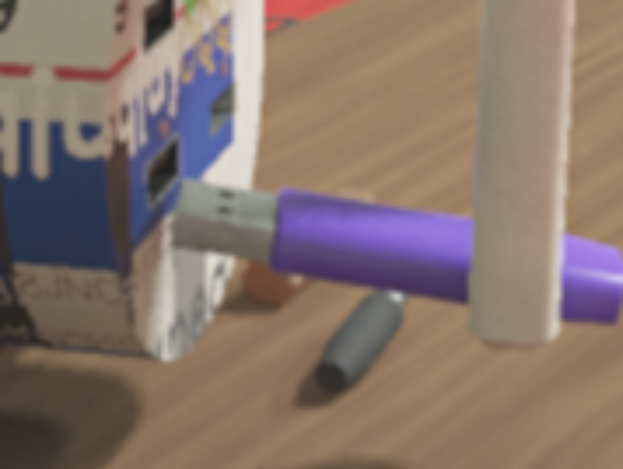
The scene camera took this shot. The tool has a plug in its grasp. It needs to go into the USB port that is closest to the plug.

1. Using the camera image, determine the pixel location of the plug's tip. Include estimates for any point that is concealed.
(175, 211)

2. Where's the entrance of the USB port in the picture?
(163, 170)

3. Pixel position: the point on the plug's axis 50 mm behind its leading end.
(589, 282)

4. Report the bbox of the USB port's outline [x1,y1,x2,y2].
[146, 135, 178, 208]

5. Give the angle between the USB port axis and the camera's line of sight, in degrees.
73.2°

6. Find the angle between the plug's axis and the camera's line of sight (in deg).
89.9°

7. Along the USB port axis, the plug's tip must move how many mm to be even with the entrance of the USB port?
3 mm

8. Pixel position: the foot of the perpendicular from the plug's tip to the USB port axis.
(185, 172)

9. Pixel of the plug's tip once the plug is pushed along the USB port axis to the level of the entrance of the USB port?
(153, 210)

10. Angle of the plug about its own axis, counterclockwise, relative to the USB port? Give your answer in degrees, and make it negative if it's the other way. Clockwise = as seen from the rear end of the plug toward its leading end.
0.0

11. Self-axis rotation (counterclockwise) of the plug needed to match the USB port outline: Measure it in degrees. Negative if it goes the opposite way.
0.0

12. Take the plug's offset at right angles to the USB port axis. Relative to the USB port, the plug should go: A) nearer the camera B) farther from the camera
B

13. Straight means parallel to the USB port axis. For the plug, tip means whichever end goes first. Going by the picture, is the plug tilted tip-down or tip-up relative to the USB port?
tip-up

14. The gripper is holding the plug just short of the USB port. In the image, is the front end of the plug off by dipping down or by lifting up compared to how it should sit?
up

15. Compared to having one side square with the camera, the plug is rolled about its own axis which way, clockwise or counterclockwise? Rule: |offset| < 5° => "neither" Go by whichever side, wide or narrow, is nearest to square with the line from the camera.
counterclockwise

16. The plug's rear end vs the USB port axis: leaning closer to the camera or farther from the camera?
farther

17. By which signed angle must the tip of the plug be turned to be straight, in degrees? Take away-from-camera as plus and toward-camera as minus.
+16.2°

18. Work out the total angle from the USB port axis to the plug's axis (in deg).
17.1°
